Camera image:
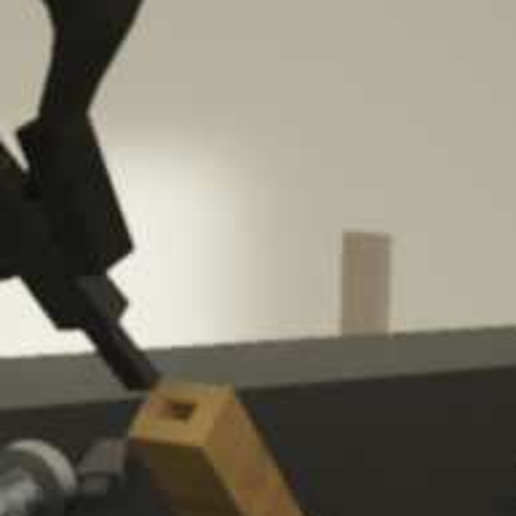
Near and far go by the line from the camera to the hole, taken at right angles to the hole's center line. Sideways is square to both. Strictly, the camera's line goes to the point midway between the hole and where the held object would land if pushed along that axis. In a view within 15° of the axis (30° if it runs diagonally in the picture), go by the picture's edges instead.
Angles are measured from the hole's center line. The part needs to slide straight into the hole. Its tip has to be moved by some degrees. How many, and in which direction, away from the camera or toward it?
5 degrees, away from the camera.
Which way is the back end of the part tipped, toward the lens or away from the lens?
Away from the lens
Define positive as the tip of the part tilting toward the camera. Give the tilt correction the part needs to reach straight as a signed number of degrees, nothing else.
-5
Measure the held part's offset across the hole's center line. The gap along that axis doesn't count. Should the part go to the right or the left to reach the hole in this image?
The right
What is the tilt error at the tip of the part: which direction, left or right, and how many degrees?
Right, 4°
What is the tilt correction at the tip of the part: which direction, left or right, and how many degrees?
Left, 4°
